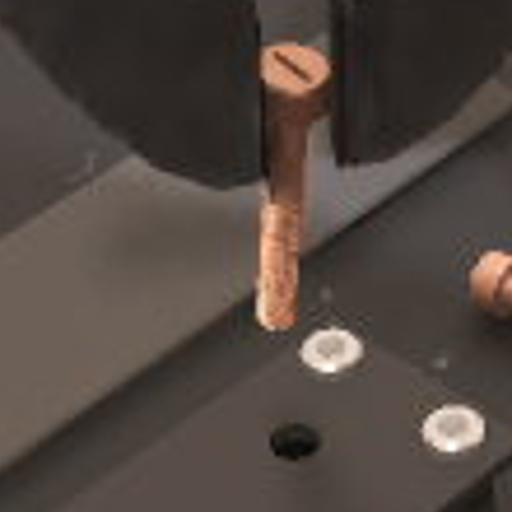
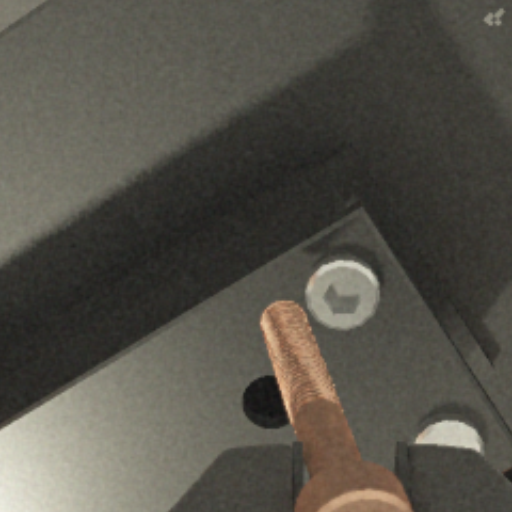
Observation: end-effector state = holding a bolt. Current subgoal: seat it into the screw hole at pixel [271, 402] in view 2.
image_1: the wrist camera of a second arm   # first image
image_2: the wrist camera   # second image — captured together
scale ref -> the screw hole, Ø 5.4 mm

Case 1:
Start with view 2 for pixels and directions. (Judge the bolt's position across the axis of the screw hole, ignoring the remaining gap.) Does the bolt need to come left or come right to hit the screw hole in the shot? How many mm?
Left, 1.1 mm
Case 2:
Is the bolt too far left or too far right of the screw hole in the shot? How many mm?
Right, 1.1 mm
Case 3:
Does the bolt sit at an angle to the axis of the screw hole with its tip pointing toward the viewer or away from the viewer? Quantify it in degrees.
toward, 4.5 degrees
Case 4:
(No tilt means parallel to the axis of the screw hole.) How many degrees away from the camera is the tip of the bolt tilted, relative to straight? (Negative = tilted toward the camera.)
-4.5°
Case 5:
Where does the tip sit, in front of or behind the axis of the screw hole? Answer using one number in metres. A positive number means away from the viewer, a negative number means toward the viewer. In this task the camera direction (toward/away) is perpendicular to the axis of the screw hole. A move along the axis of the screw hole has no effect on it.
-0.0111
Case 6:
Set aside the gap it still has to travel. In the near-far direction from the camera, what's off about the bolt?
It's too near the camera.
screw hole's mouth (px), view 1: (295, 441)
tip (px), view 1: (275, 317)
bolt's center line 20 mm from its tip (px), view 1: (285, 169)
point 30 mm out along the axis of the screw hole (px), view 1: (260, 214)
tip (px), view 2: (282, 320)
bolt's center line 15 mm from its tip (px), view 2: (314, 409)
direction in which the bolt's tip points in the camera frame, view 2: [-0.15, -0.37, 0.92]
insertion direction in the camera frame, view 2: [0.00, -0.30, 0.95]
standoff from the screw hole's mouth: 0.0075 m
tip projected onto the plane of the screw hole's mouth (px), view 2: (281, 288)
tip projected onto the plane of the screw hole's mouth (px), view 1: (283, 369)
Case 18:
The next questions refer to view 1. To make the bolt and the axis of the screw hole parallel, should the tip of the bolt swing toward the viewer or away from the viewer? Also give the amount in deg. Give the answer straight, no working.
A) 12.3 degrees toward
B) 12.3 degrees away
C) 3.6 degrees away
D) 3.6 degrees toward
D
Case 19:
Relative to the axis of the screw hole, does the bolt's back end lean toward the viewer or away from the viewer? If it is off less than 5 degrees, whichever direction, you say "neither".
neither
